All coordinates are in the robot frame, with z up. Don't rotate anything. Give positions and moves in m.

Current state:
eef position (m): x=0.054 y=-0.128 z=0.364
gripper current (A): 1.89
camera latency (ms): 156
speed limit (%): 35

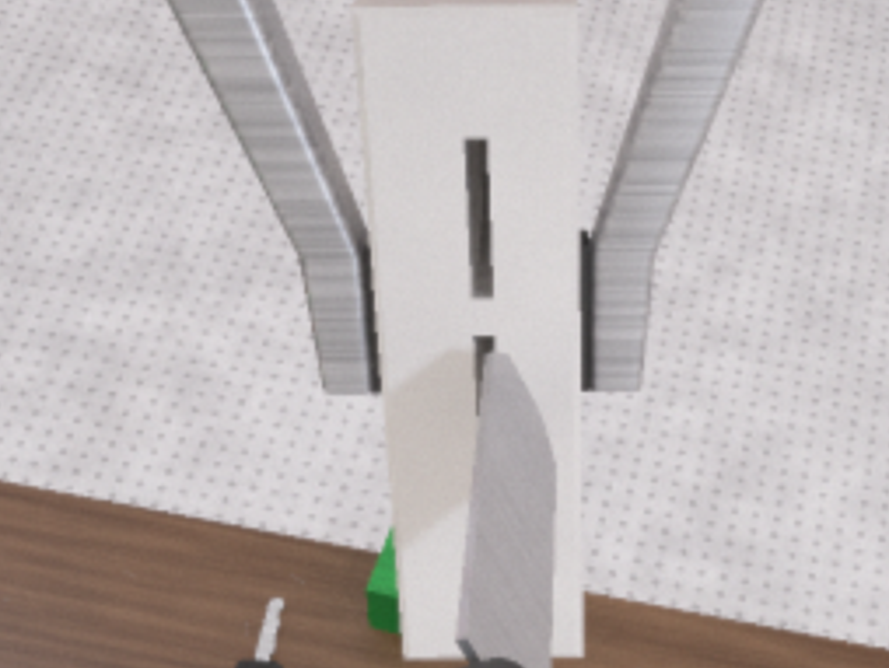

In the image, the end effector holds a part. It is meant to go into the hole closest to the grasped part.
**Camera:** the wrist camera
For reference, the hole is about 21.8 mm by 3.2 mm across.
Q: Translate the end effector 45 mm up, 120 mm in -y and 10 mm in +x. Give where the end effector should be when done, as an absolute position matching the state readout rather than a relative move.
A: x=0.064 y=-0.248 z=0.409
